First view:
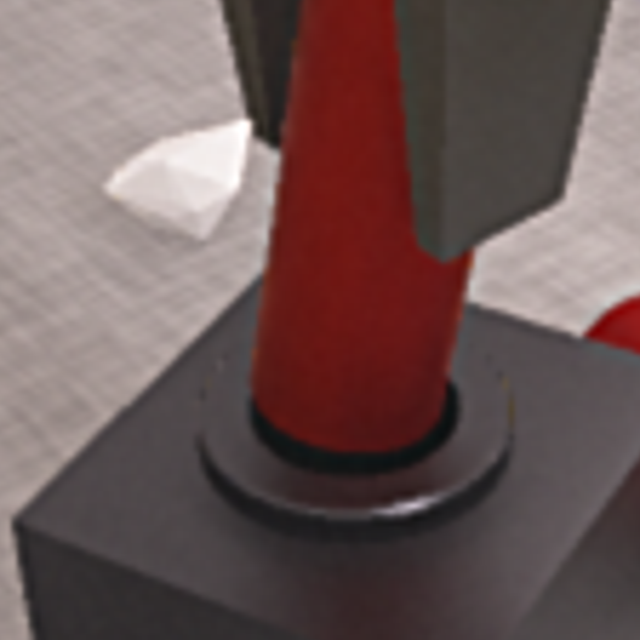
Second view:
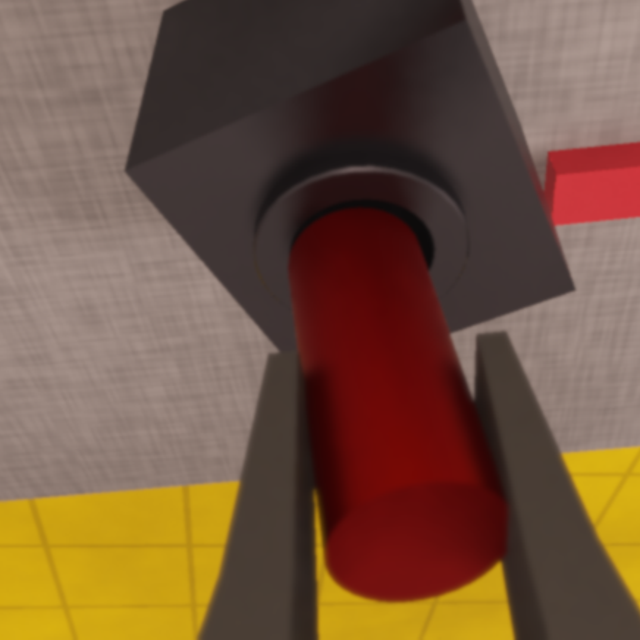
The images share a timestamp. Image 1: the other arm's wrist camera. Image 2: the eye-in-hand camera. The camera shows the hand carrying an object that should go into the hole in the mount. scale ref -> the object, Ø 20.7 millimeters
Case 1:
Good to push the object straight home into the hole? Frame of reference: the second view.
Not yet. Swing the object's rear end 5.6° left and 7.4° farther from the camera, pivoting on its leading end. Shift the object 1 mm right. Then slide it straight in.
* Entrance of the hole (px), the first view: (354, 407)
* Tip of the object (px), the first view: (345, 388)
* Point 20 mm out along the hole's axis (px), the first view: (350, 251)
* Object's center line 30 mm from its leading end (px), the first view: (389, 145)
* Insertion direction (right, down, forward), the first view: [0.02, 0.72, 0.69]
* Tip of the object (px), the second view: (354, 265)
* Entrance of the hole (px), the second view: (362, 255)
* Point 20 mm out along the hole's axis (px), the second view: (370, 354)
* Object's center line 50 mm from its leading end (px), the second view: (419, 537)
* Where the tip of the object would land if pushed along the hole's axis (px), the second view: (354, 257)
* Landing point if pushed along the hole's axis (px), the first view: (346, 402)
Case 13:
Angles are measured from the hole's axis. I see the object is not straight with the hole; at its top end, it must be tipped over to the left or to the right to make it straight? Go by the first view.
It must be tipped to the left.
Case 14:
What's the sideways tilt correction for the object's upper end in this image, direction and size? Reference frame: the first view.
Left, 9.3°
